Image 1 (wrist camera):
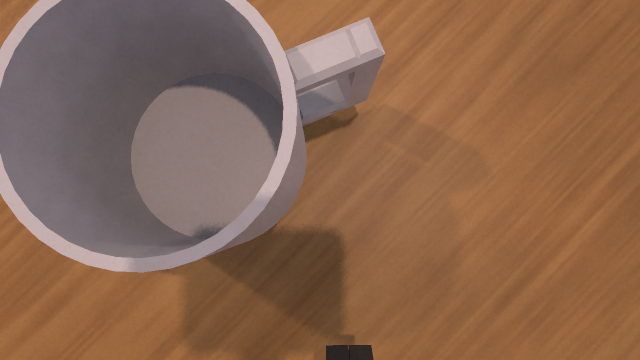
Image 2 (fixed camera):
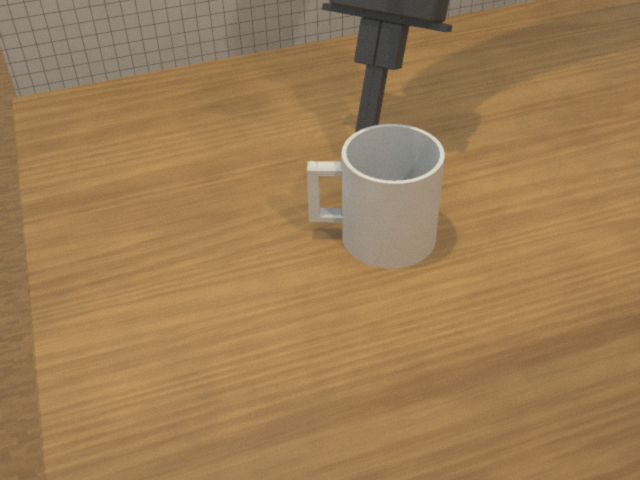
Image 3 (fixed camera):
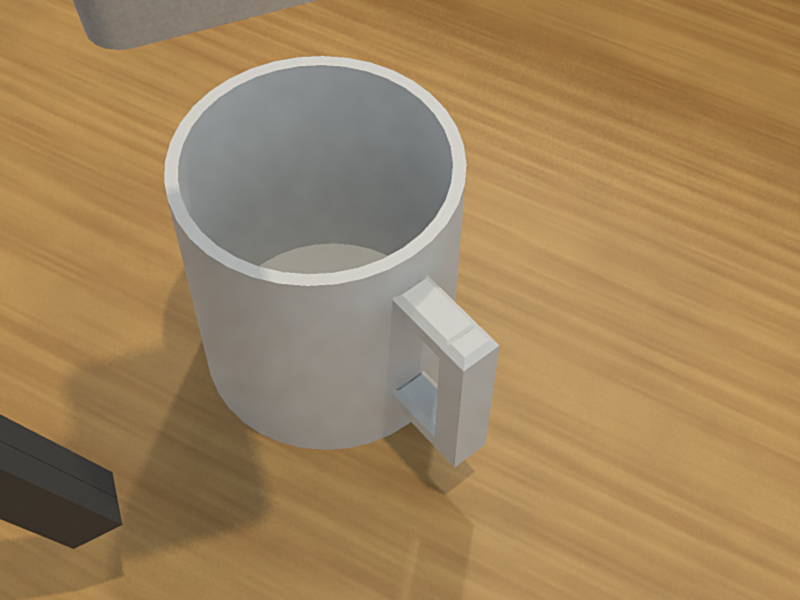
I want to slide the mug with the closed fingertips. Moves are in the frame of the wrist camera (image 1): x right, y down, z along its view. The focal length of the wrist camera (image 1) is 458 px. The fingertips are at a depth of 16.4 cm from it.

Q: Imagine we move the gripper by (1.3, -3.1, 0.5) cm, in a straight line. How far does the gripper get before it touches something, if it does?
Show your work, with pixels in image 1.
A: Path of the gripper's tip: (347, 359) to (381, 270)
Height above the table: 3.3 cm to 3.1 cm
Nothing is in the way.
Answer: All the way
